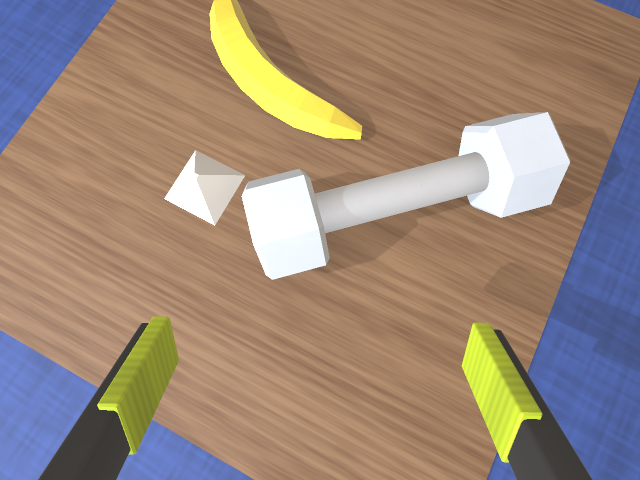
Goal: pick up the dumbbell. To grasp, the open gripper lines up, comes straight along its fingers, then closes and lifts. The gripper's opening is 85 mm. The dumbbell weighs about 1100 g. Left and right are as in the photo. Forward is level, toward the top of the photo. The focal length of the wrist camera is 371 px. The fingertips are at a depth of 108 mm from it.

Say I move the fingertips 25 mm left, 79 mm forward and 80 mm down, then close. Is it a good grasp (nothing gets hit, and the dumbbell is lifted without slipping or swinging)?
No

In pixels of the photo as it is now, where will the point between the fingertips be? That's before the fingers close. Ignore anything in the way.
(275, 184)
